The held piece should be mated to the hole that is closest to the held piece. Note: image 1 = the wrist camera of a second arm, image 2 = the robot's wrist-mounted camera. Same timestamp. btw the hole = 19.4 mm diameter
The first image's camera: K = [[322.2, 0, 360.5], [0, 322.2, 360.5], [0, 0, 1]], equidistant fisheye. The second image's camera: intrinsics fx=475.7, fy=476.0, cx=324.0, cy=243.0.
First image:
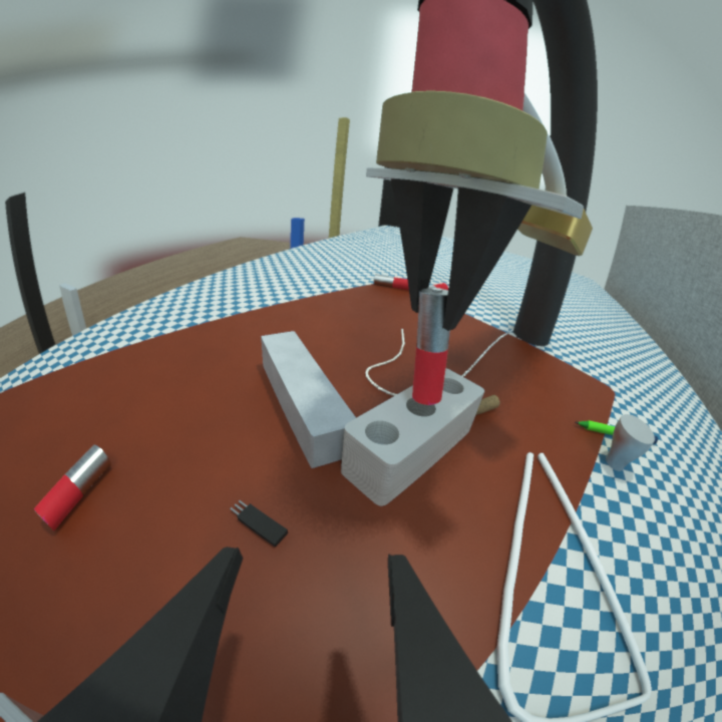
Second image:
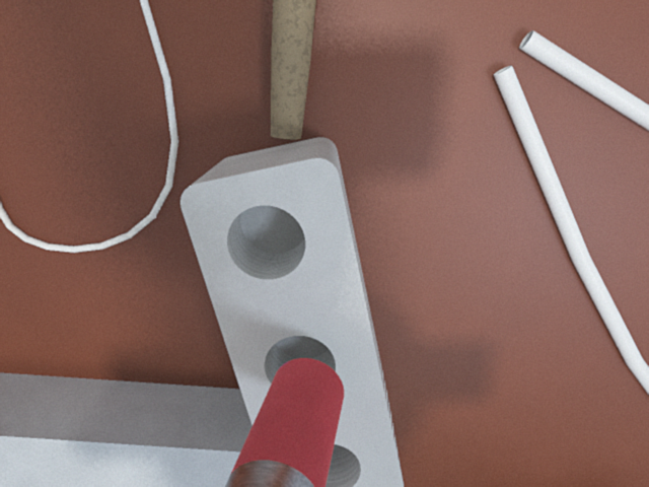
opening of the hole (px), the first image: (421, 406)
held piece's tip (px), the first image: (426, 397)
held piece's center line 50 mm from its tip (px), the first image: (434, 318)
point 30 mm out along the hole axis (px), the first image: (431, 366)
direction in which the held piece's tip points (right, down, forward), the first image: [0.00, 0.91, 0.41]
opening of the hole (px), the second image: (300, 367)
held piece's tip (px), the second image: (308, 388)
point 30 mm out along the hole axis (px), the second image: (291, 449)
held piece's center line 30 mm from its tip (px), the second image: (277, 483)
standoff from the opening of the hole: 9.2 mm
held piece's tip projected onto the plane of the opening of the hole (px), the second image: (310, 367)
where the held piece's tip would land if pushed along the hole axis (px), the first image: (423, 409)
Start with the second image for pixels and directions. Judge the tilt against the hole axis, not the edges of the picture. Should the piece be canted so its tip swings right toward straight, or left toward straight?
Left
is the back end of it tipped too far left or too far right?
left
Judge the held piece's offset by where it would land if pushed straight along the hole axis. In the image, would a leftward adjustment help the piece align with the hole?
Yes
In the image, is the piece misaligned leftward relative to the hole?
No
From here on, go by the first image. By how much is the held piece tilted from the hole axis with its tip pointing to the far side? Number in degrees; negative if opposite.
-6
